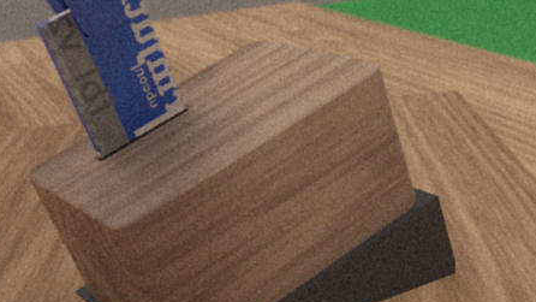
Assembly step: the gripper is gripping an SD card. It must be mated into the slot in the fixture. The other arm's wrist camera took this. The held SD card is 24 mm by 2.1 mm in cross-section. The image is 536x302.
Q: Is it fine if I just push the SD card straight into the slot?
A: Yes. It's lined up and straight, so guide it straight in.
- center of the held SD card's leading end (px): (142, 132)
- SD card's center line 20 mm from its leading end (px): (107, 53)
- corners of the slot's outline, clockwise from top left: (96, 157), (184, 105), (190, 107), (102, 159)
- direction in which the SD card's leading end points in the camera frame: [0.31, 0.78, 0.55]
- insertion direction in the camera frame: [0.31, 0.78, 0.55]
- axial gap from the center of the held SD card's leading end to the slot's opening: 0 mm
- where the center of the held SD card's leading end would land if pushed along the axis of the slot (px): (143, 133)
